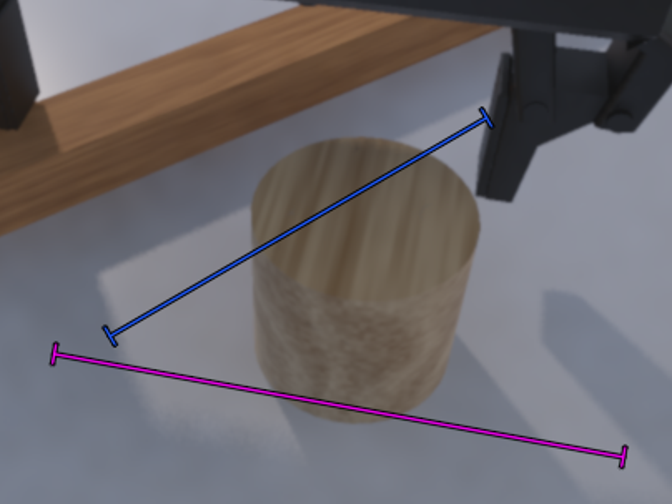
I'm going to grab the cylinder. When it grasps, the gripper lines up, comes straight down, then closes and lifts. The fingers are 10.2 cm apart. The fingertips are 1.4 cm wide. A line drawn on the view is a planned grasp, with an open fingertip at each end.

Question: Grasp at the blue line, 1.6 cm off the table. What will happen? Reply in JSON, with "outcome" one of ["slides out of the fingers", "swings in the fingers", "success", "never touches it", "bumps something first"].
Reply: {"outcome": "slides out of the fingers"}
